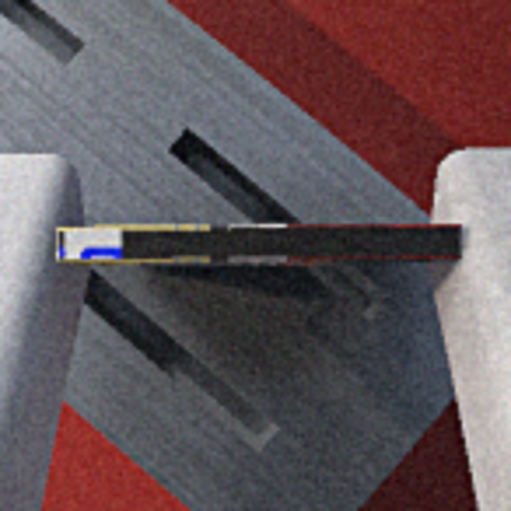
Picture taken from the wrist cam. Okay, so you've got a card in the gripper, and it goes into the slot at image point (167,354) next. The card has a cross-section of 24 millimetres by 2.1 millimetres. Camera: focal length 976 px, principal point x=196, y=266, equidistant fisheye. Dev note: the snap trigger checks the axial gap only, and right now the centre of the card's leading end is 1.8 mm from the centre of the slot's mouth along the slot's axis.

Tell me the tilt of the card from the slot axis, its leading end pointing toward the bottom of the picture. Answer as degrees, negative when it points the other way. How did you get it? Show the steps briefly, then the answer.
Leading end at x=257, y=254
30 mm back along its center line: x=259, y=243
If it were straight, that would be at x=256, y=219
The difference has a component of 24.8 px toward the bottom of the picture
At about 16.57 px/mm, that's 24.8 / 16.57 = 1.5 mm
Its tail end leans asin(1.5 / 30) = 3° that way, so its leading end points toward the top of the picture
Answer: -3
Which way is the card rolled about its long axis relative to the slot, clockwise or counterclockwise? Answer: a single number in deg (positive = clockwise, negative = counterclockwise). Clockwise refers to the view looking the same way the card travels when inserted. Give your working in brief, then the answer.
Across its leading end, its midline runs from x=126, y=255 to x=389, y=253
Matched to the slot, that would run from x=157, y=169 to x=357, y=339
So it's rolled about 41° counterclockwise
Answer: -41
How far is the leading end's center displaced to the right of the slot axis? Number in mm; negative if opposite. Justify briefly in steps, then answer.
Leading end at x=257, y=254, slot at x=167, y=354
Gap along the axis ≈ 1.8 mm
Pushed straight in, it lands at x=257, y=255
Its miss has a component of 91.0 px right
Scale that way ≈ 10.79 px/mm
Offset = 91.0 / 10.79 = 8.4 mm
Answer: 8.4
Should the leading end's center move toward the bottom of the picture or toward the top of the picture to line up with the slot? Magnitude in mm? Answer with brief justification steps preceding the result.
Leading end at x=257, y=254, slot at x=167, y=354
Gap along the axis ≈ 1.8 mm
Pushed straight in, it lands at x=257, y=255
Its miss has a component of 98.5 px toward the top of the picture
Scale that way ≈ 10.8 px/mm
Offset = 98.5 / 10.8 = 9.1 mm
Answer: Down, 9.1 mm
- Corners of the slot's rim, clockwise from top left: x=77, y=255, x=279, y=428, x=258, y=452, x=57, y=279
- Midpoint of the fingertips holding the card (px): x=258, y=218
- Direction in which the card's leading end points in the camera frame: [0.06, 0.01, 1.00]
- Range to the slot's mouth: 9.1 cm
